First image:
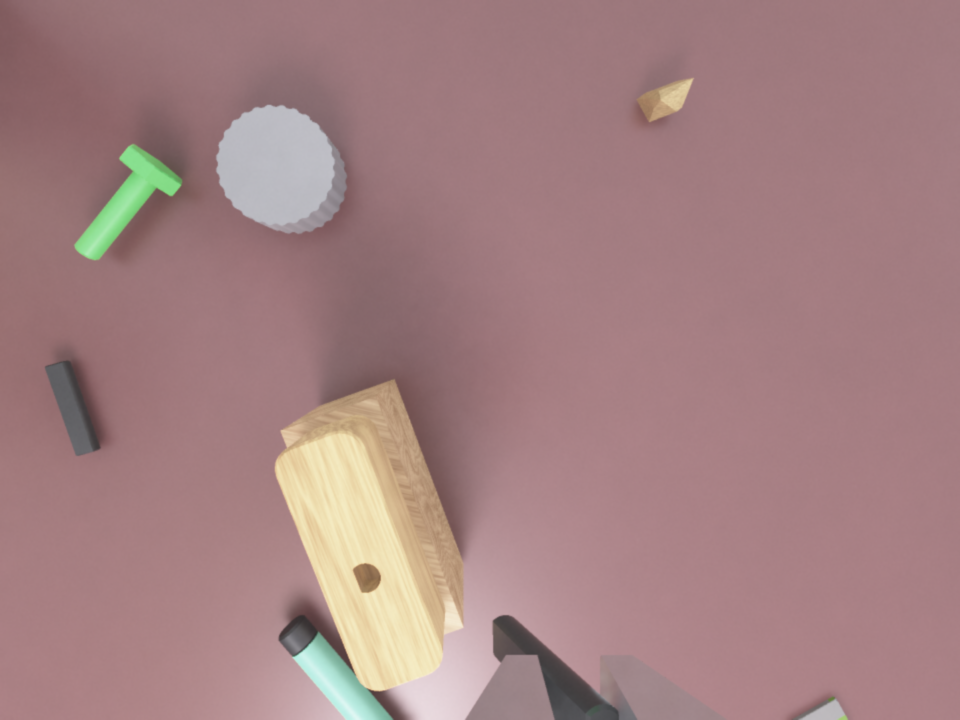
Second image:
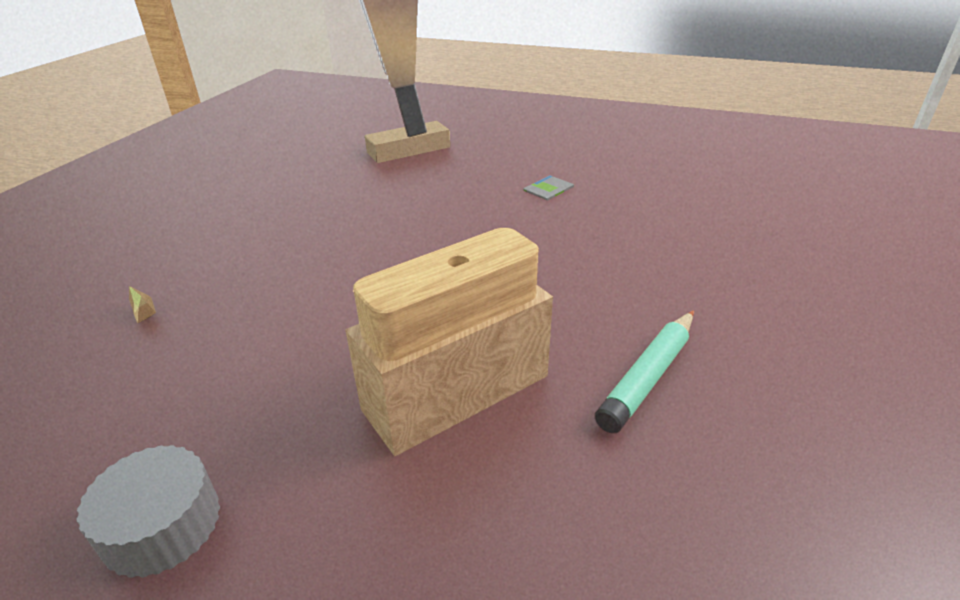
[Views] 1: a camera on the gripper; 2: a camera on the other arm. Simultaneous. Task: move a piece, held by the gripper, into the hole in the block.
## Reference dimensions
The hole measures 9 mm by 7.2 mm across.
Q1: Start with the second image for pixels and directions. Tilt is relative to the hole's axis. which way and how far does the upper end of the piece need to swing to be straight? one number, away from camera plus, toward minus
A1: -18°

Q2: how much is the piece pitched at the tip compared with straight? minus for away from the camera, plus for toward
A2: +18°

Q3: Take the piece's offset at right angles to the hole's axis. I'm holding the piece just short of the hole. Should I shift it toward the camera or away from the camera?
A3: I should shift it toward the camera.

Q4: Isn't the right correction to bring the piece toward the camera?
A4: Yes

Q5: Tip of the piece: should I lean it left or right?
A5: Left.

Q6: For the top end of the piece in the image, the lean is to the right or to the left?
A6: left

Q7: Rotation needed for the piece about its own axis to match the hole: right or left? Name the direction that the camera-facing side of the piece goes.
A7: right

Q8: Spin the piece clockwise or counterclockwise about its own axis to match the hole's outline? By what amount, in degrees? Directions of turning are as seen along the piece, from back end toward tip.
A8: counterclockwise, 20 degrees
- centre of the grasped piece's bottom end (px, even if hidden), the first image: x=502, y=634
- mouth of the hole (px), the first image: x=365, y=578
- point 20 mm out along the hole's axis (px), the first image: x=351, y=616
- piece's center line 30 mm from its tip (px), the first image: x=575, y=708
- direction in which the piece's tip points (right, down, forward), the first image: [-0.36, 0.06, 0.93]
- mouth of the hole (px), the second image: x=458, y=261
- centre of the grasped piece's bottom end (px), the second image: x=417, y=135
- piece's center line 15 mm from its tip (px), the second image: x=407, y=98
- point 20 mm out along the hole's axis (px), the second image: x=456, y=218
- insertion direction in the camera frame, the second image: [0.02, 0.81, 0.59]
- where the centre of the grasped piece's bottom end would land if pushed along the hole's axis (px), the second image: x=424, y=221
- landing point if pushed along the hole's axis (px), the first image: x=492, y=552
